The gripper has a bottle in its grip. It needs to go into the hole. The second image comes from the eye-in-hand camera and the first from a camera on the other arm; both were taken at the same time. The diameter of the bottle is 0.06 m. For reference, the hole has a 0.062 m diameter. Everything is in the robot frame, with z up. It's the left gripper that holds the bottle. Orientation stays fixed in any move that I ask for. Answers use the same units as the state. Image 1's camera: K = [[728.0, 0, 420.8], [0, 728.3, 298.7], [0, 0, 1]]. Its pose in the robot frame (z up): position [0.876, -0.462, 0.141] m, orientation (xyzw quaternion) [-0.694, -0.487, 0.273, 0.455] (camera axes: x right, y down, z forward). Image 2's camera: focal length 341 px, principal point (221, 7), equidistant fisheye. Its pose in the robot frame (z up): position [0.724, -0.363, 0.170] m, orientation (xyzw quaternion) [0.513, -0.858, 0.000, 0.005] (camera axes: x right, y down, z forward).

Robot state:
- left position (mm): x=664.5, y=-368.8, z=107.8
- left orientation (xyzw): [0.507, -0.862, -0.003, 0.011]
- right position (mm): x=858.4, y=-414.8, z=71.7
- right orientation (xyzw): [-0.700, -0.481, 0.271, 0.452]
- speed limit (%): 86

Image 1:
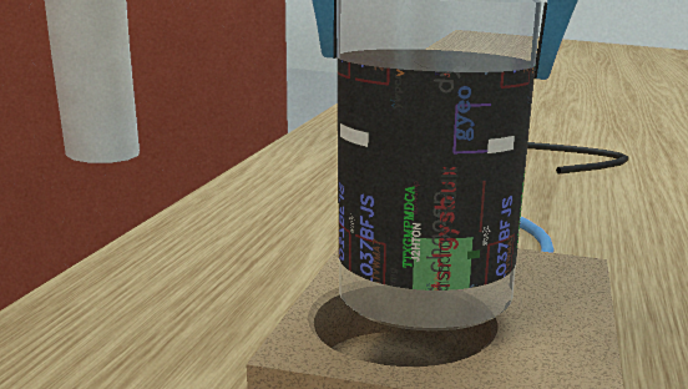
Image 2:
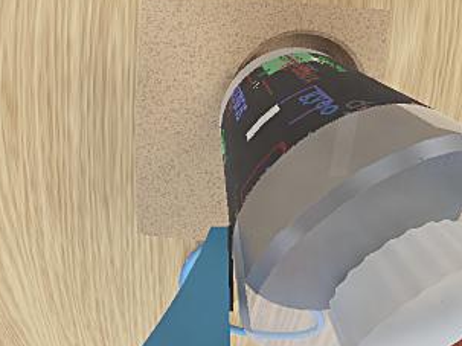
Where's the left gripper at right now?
x=664.5, y=-368.8, z=107.8
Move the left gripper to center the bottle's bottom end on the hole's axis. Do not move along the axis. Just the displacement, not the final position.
x=-0.2, y=-7.7, z=0.0
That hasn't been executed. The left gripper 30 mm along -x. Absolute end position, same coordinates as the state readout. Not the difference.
x=634.5, y=-368.8, z=107.8
